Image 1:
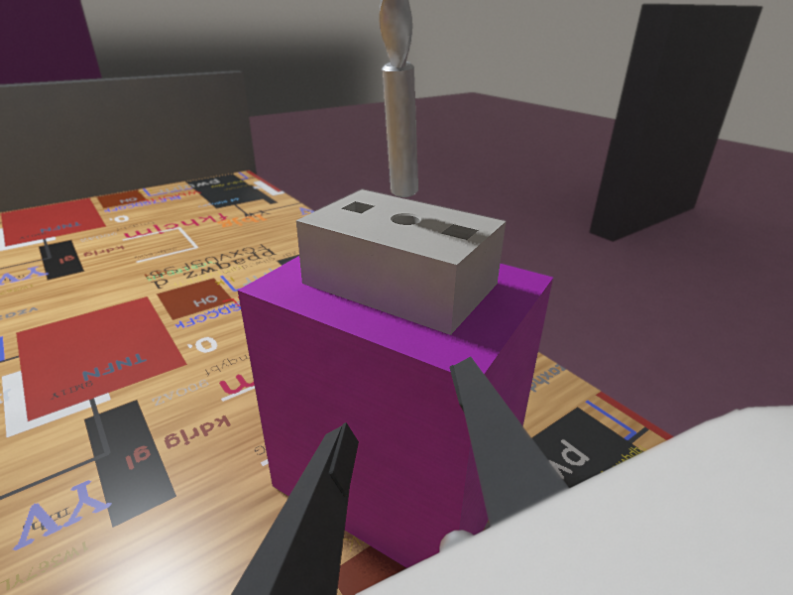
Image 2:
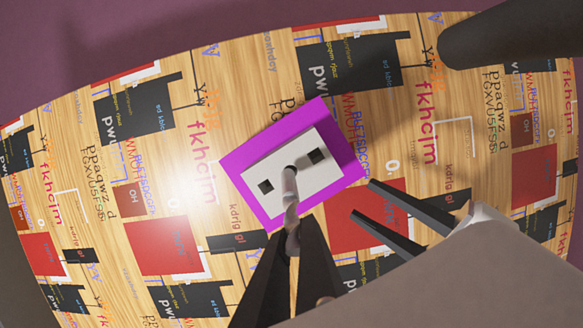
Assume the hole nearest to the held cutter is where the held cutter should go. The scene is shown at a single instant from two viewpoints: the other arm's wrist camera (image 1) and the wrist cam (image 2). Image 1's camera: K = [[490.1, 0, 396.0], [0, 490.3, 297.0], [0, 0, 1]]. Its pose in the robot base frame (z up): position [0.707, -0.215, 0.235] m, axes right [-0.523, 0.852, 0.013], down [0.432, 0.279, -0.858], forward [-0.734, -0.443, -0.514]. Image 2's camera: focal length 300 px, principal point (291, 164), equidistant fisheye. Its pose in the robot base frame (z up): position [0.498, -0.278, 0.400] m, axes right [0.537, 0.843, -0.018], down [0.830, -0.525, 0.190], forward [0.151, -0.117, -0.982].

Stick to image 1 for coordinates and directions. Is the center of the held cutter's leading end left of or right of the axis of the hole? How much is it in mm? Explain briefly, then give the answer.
Leading end at (404, 192), hole at (406, 218)
Gap along the axis ≈ 10.8 mm
Pushed straight in, it lands at (404, 217)
Its miss has a component of 2.1 px left
Scale that way ≈ 2.38 px/mm
Offset = 2.1 / 2.38 = 0.9 mm
Final answer: 0.9 mm left

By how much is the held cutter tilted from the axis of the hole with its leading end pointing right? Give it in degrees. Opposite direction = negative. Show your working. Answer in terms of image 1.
Leading end at (404, 192)
50 mm back along its center line: (397, 59)
If it were straight, that would be at (407, 57)
The difference has a component of 9.8 px left
At about 2.83 px/mm, that's 9.8 / 2.83 = 3.5 mm
Its rear end leans asin(3.5 / 50) = 4° that way, so its leading end points right
Final answer: 4

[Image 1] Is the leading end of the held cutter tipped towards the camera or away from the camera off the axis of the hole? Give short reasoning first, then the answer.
If it were straight, the held cutter would be seen about 71° from end-on
It's seen about 65° from end-on
Its rear end leans 71 - 65 = 6° towards the camera, so its leading end points away from the camera
Final answer: away

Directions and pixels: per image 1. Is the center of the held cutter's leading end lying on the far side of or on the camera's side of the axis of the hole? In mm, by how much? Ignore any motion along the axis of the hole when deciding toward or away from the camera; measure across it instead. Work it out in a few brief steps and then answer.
Image 1: leading end at (404, 192), hole at (406, 218)
Image 2: leading end at (287, 174), hole at (290, 171)
Let g be the gap along the axis, d the offset away from image 1's camera, and s the offset to the right in image 1
s ≈ -0.9 mm
In image 1 it looks 10.7 mm out along the axis: 0.93 g + 0.37 d = 10.7
In image 2 it looks -2.1 mm across the axis (right is positive): -0.93 d + 0.37 s = -2.1
Solving: g = 10.7 mm, d = 1.9 mm
Final answer: 1.9 mm to the far side
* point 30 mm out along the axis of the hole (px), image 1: (408, 145)
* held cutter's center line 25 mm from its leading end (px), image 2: (289, 186)
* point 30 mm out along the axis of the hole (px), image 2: (289, 180)
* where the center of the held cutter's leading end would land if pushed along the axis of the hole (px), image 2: (288, 171)

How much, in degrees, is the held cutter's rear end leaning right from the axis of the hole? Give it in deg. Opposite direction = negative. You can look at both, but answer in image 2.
4

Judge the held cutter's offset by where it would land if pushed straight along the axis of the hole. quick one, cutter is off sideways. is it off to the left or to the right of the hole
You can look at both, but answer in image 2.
to the left
